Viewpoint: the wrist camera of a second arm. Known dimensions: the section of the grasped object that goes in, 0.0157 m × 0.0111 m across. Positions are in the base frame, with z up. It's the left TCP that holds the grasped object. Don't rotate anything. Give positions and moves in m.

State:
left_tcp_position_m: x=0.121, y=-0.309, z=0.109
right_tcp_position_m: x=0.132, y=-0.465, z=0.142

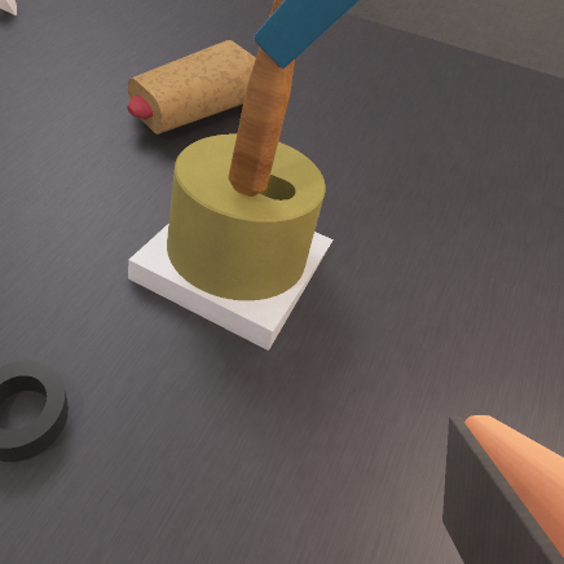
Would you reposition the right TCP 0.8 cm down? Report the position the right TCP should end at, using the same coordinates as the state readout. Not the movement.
x=0.132, y=-0.465, z=0.134
